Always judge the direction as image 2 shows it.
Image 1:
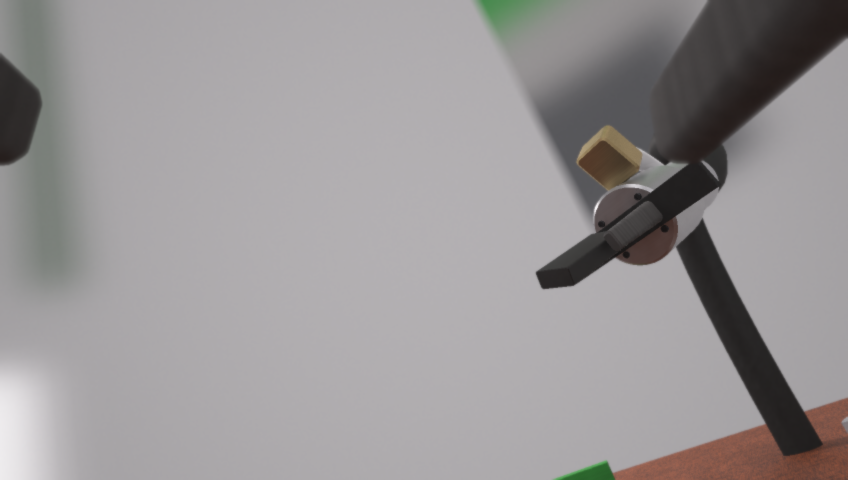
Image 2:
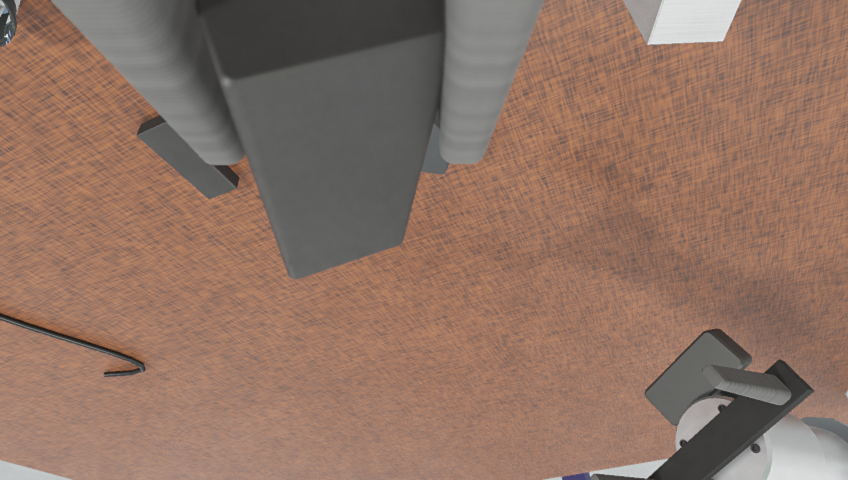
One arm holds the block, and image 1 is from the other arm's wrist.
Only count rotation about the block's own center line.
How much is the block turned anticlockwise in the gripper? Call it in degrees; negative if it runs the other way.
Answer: 22

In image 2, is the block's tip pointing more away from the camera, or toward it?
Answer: away
